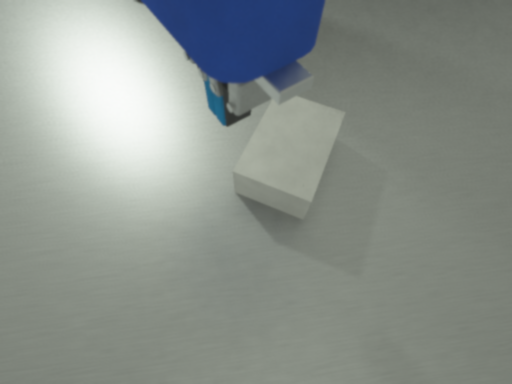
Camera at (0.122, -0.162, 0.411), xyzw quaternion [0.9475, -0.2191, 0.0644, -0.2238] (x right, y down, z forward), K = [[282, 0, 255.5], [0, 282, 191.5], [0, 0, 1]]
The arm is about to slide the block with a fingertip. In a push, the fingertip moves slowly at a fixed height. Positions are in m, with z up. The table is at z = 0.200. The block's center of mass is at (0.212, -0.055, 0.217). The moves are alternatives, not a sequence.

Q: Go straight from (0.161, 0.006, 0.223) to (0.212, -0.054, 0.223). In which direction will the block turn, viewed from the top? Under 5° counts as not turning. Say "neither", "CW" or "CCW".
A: neither

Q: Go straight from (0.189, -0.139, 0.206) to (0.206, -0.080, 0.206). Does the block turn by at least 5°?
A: No.
